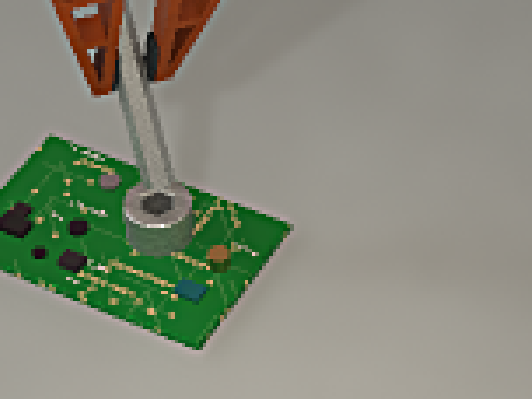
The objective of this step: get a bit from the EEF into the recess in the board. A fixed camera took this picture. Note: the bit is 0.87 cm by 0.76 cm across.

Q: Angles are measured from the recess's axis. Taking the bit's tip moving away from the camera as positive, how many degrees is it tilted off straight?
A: -14°
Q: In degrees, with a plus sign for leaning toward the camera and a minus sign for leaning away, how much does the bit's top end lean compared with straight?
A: -14°
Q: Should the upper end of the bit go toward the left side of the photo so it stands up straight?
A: No
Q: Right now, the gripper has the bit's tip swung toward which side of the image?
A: Right
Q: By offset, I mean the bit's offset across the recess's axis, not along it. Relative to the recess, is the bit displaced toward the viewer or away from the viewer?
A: Toward the viewer
